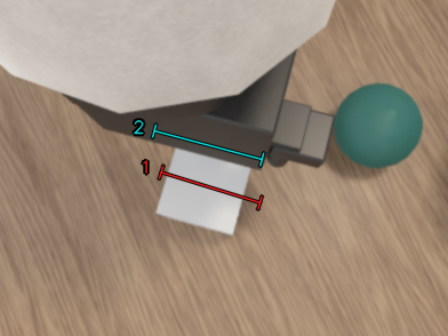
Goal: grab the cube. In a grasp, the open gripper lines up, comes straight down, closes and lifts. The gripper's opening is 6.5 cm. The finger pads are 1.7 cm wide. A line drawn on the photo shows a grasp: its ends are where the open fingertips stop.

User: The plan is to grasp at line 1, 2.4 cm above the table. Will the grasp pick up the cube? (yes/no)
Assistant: yes
